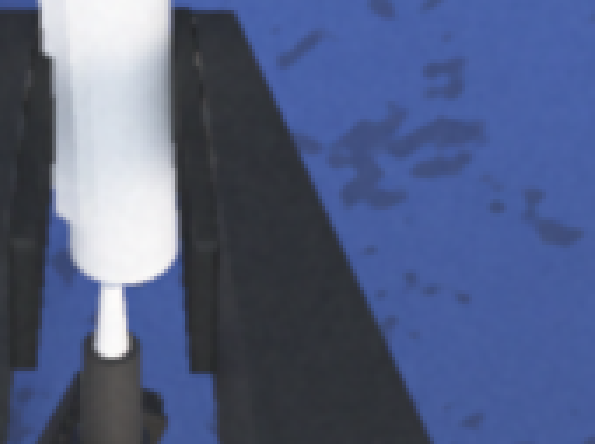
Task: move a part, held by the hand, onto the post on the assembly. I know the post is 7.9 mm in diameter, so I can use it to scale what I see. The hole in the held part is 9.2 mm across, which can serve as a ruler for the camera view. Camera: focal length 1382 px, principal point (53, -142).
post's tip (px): (111, 283)
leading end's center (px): (123, 248)
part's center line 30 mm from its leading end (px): (111, 15)
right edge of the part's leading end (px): (176, 247)
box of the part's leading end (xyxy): [71, 213, 176, 285]
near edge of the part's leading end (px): (124, 285)
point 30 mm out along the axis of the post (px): (113, 54)
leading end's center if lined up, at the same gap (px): (112, 200)
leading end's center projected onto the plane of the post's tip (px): (123, 335)

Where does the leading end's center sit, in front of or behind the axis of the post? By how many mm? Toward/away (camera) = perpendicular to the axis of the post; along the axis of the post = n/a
in front, 9.8 mm

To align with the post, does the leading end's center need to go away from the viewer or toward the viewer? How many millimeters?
away, 9.8 mm

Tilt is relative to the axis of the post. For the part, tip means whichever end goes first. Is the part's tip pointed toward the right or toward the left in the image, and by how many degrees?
Toward the right, 3°

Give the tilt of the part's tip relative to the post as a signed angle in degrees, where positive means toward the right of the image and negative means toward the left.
+3°

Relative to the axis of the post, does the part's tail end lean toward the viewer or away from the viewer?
toward

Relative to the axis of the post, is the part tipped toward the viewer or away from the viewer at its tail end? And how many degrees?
toward, 8 deg

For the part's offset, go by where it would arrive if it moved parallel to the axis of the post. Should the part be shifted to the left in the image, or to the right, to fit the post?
It should be shifted to the left.
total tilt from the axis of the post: 8 deg
